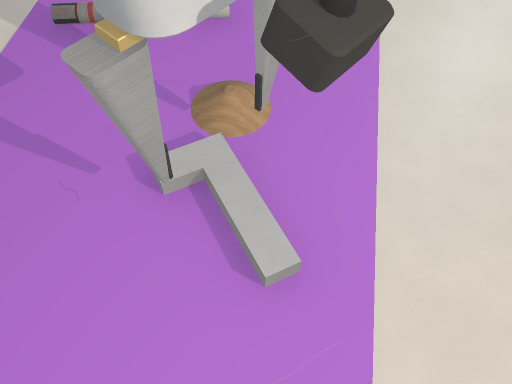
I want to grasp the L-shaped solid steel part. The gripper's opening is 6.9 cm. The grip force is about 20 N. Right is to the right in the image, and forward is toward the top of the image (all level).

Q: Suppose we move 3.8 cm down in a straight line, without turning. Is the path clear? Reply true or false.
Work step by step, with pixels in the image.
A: Path of the gripper's tip: [216, 141] to [219, 181]
Height above the table: 3.3 cm to -0.5 cm
After 3.4 cm, a finger hits the table at [174, 210].
Answer: false
